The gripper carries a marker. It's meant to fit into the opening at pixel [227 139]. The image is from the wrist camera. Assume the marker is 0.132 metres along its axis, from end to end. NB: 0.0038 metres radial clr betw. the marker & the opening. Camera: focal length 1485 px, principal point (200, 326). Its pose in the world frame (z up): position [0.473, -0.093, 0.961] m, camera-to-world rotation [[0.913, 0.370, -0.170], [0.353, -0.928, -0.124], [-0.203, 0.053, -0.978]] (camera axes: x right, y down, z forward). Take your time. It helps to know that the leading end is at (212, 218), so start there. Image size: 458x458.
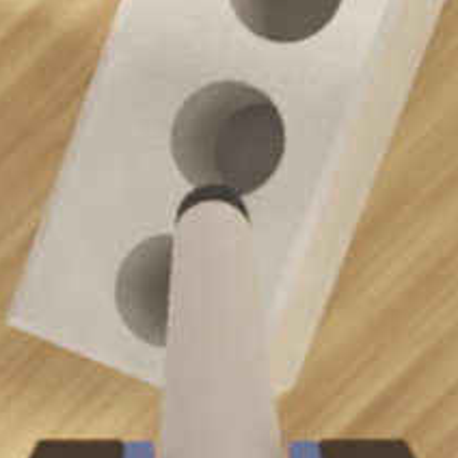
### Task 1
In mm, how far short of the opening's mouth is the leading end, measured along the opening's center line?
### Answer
Unclear from nearly end-on: probably 0 to 16 mm. A look from the side would settle it.

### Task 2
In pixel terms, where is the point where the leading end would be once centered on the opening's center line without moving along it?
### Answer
(212, 134)

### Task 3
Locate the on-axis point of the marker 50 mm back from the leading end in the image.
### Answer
(215, 312)

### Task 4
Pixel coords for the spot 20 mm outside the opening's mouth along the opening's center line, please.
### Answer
(201, 129)

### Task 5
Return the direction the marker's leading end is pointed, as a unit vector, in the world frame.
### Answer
[-0.27, 0.15, -0.95]

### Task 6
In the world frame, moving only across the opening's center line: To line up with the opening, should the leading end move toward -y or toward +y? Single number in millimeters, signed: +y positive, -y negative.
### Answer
11.9

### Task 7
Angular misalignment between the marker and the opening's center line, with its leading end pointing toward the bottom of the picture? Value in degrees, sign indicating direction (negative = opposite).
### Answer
-14

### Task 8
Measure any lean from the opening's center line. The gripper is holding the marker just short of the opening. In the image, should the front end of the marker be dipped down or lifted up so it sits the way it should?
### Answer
down

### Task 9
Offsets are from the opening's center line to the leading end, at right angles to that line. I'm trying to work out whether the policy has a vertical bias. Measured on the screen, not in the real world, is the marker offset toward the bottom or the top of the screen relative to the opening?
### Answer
Bottom

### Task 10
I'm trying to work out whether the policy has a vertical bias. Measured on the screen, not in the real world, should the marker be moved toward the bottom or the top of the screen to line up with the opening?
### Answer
Top

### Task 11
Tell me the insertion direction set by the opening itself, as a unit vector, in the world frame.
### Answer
[0.00, 0.00, -1.00]

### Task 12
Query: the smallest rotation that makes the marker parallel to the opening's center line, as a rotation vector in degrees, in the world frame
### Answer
[-9, -16, 0]

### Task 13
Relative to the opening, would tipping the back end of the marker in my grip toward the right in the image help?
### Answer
No

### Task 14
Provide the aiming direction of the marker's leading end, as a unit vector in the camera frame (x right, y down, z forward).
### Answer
[0.00, -0.29, 0.96]

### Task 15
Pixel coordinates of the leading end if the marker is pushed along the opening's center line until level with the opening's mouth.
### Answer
(226, 220)

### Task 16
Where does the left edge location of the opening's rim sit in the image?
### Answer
(170, 140)
